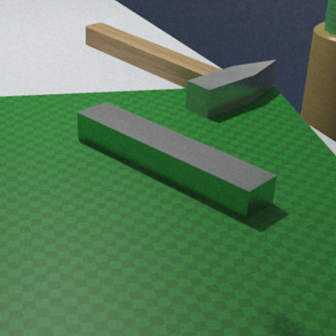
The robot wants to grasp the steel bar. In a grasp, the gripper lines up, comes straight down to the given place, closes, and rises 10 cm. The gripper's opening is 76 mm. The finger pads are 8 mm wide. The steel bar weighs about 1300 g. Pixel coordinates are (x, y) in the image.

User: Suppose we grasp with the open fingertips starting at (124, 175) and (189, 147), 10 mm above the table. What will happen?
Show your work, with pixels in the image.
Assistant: Way in: clear.
The fingers overlap it by 16 mm from their tips.
Width at the pads: 35 mm
Once gripped, the pads press on it head-on.
Weight: about 1300 g
Center of mass: (168, 154), 2 mm horizontally from the middle of where it's gripped
The pads can hold that.
Answer: It's held firmly, and lifts cleanly.
